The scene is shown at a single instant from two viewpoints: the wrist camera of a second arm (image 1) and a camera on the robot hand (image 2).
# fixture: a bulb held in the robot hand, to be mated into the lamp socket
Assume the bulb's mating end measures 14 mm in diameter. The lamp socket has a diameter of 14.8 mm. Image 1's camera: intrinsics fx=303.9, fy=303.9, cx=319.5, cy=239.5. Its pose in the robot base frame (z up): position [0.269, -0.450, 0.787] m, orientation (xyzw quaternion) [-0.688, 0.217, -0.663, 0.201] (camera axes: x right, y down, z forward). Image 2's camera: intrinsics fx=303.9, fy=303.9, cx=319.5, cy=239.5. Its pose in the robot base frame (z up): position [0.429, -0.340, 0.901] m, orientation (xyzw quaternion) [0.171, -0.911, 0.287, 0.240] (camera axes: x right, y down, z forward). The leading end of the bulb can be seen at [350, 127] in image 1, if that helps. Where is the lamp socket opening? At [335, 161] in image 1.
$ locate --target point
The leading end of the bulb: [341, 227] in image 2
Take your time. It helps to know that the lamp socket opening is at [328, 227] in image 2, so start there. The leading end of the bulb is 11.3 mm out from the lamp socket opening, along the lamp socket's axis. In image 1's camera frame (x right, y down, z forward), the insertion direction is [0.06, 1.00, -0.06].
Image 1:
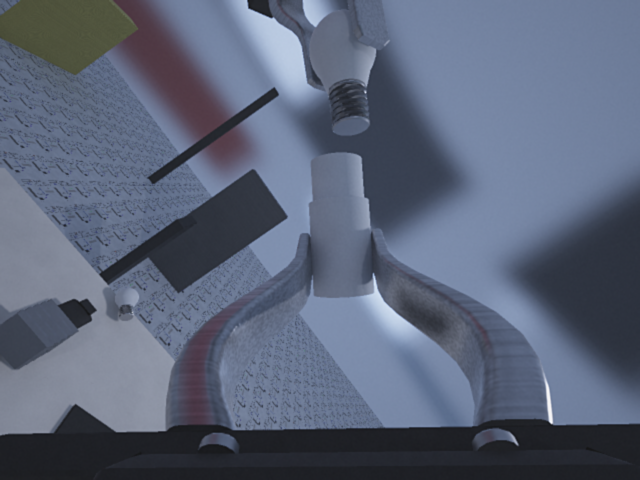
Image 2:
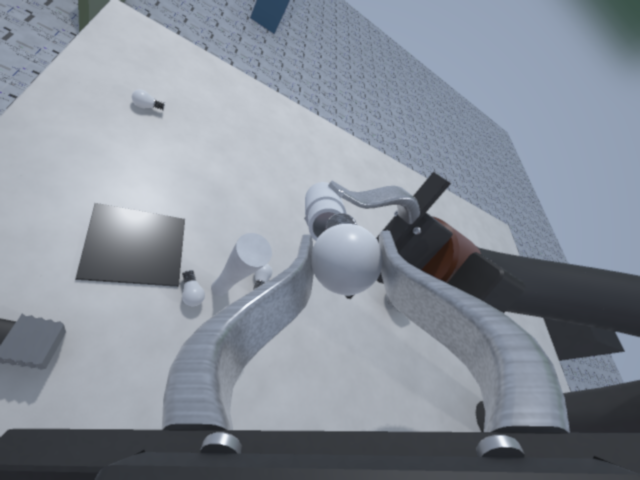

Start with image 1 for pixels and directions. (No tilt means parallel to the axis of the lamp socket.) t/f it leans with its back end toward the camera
false
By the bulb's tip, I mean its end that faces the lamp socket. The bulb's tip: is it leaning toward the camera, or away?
toward
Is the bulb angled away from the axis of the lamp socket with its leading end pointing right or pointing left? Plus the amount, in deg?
right, 2.5°
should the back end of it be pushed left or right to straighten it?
right
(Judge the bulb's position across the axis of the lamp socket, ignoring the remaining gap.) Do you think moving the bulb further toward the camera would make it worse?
Yes
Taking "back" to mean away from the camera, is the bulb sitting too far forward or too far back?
too far forward
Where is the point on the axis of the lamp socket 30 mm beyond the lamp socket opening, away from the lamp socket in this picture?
[330, 81]
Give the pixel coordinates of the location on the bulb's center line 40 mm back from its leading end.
[339, 24]
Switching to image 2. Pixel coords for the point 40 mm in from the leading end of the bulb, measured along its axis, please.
[349, 275]
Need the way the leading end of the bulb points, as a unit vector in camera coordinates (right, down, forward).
[0.00, -0.41, 0.91]
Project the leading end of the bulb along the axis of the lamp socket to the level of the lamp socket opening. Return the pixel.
[338, 218]
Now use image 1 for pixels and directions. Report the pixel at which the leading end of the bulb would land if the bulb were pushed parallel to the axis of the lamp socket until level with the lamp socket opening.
[352, 158]
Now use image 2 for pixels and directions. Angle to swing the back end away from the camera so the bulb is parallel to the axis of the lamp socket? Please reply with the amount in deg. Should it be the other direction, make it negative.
-0.1
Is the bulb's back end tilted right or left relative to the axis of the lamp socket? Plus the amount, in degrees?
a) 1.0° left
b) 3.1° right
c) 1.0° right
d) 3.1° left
d
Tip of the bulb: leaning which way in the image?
Right
